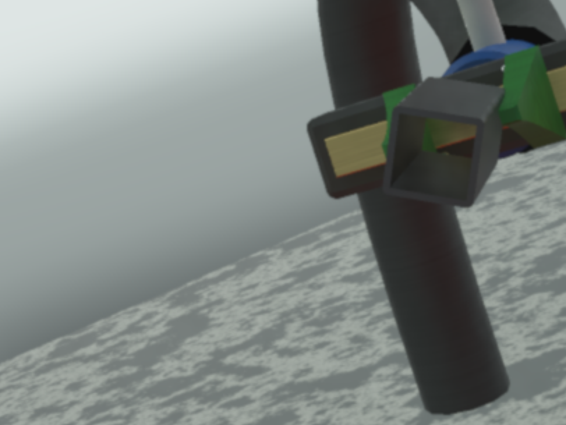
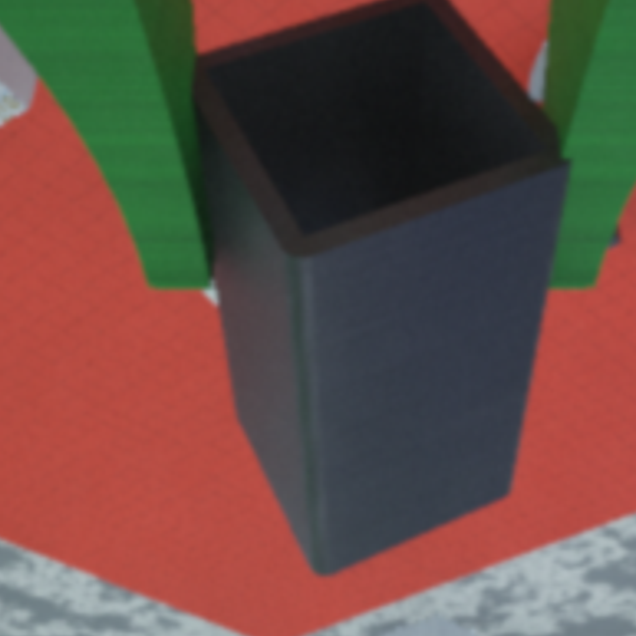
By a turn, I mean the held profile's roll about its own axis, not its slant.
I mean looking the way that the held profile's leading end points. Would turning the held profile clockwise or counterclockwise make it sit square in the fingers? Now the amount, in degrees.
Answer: 26° clockwise
